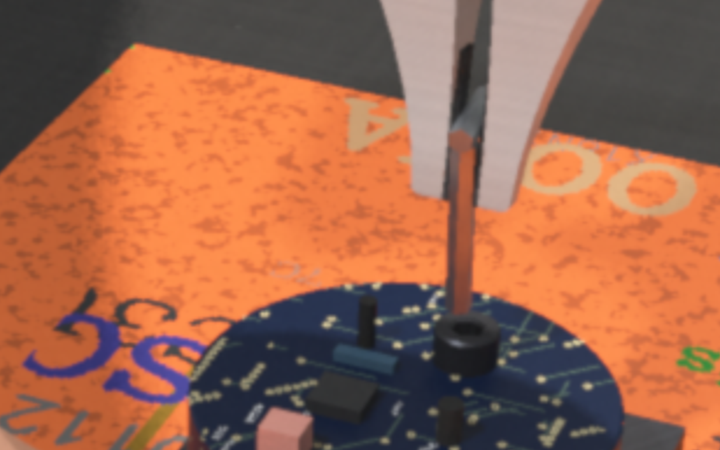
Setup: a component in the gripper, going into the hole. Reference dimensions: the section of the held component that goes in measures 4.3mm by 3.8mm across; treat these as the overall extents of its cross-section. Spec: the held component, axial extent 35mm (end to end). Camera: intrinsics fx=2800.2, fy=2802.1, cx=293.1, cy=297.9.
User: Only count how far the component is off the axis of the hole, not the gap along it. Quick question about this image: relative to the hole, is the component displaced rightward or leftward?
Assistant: It's displaced leftward.
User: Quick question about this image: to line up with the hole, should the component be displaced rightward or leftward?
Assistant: It should be displaced rightward.
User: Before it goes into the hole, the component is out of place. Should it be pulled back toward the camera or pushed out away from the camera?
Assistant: Pushed out
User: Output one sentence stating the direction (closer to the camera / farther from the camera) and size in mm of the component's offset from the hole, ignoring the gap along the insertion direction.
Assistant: The component is 5 mm closer to the camera.
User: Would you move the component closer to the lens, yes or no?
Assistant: No
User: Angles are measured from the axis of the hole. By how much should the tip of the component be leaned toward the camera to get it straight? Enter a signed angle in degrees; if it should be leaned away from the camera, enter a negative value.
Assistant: 5°
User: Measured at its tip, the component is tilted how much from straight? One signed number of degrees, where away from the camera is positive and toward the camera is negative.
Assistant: +5°
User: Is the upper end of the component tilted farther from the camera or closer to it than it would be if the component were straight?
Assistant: closer
